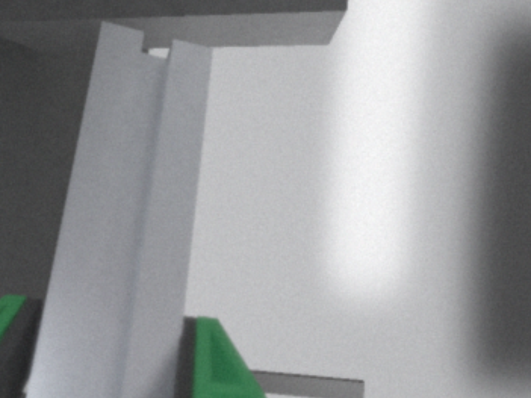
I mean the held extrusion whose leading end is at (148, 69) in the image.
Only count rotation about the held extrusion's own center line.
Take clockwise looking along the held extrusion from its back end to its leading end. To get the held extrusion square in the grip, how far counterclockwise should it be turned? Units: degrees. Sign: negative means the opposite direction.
12.3
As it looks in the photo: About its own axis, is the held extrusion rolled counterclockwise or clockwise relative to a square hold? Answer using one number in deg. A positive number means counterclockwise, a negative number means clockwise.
-12.3
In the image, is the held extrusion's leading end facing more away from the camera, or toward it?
Away
